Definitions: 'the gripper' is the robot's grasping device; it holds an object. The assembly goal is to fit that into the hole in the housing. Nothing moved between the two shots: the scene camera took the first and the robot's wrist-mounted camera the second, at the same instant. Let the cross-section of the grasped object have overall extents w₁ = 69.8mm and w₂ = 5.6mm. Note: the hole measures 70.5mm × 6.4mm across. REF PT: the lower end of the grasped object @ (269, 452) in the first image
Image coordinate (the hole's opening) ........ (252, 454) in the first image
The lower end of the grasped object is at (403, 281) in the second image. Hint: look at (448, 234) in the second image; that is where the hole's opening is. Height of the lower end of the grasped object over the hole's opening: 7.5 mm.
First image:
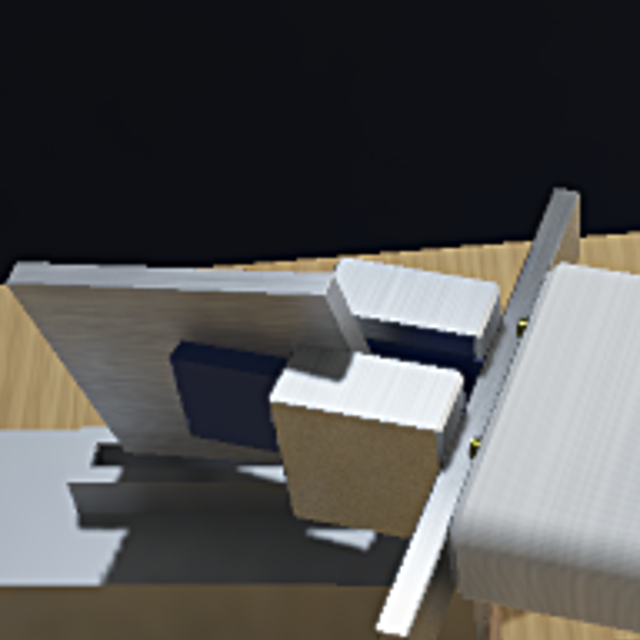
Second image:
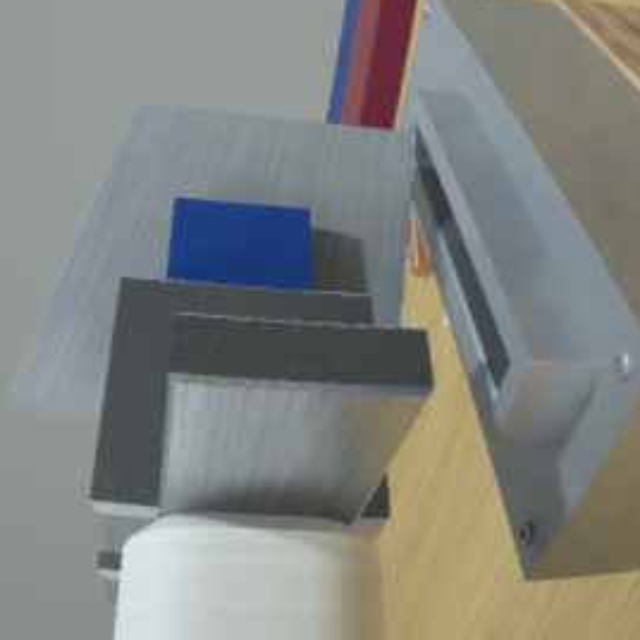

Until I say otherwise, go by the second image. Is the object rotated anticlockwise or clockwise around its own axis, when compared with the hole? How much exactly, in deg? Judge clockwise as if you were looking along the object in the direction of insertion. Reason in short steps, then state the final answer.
Across its leading end, its midline runs from (384, 467) to (414, 143)
Matched to the hole, that would run from (392, 434) to (409, 177)
So it's rolled about 14° clockwise
Answer: clockwise, 14 degrees
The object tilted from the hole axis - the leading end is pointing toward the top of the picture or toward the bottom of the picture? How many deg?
down, 2 degrees
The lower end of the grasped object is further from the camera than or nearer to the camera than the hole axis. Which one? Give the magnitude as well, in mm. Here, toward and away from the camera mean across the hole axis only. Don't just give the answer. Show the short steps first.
The second image: leading end at (403, 281), hole at (448, 234)
The first image: leading end at (269, 452), hole at (252, 454)
Let g be the gap along the axis, d the offset away from the second image's camera, and s the offset downward in the second image
s ≈ 8.6 mm
In the second image it looks 6.8 mm out along the axis: 0.95 g + 0.32 d - 0.01 s = 6.8
In the first image it looks 3.6 mm across the axis (right is positive): -0.94 d + 0.33 s = 3.6
Solving: g = 7.5 mm, d = -0.8 mm
Answer: nearer, 0.8 mm
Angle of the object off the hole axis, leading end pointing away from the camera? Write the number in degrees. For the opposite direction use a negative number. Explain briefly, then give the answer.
If it were straight, the object would be seen about 74° from end-on
It's seen about 87° from end-on
Its back end leans 87 - 74 = 13° further from the camera, so its leading end points nearer to the camera
Answer: -13
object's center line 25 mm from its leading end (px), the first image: (226, 380)
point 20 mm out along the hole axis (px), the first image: (238, 390)
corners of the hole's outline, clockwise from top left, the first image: (98, 444), (409, 445), (407, 465), (93, 464)
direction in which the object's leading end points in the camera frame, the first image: [0.19, 0.56, 0.81]
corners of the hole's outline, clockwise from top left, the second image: (414, 121), (508, 362), (493, 395), (407, 148)
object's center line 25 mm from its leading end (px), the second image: (256, 263)
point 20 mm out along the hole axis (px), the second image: (335, 224)
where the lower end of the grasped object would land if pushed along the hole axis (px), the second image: (446, 284)
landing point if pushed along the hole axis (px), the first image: (273, 476)
